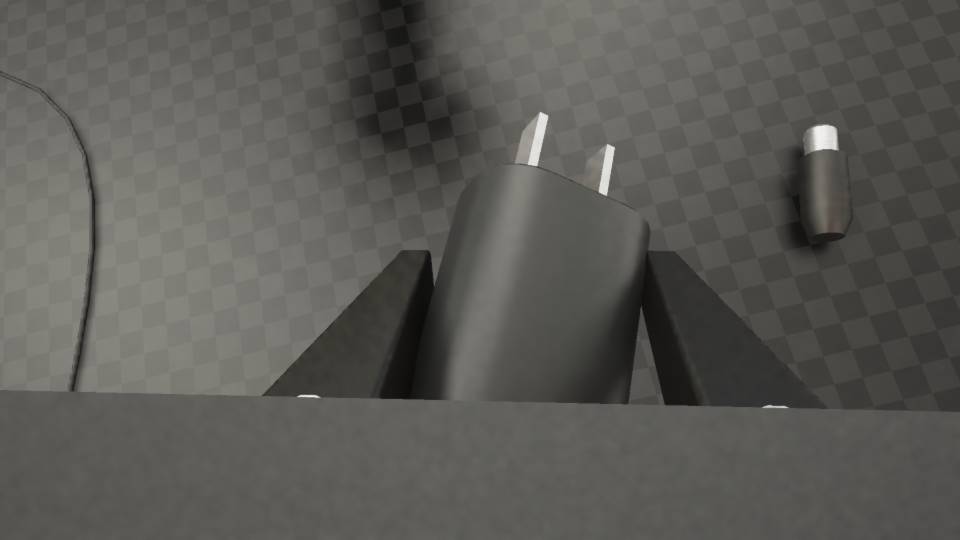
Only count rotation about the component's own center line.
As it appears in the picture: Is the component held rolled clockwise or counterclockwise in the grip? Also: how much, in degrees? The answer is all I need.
clockwise, 28°
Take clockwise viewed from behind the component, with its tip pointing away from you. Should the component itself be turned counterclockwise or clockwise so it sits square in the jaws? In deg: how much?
counterclockwise, 28°
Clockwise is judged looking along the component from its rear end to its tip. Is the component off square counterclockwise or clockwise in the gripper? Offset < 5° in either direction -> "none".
clockwise
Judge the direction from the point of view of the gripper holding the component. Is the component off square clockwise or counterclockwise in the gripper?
clockwise
